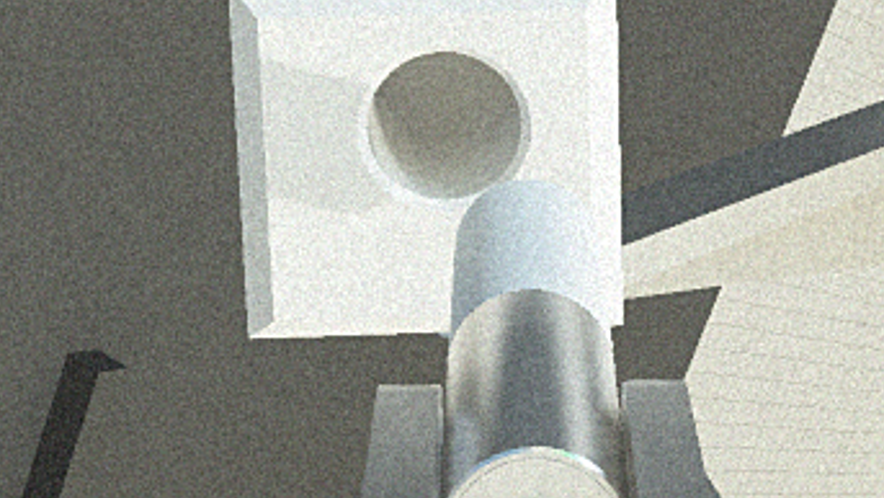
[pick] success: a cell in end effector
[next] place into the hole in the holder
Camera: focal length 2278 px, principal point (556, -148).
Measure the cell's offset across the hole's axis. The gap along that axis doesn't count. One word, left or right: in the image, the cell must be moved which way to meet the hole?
left

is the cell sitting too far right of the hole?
yes

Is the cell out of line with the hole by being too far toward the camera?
No
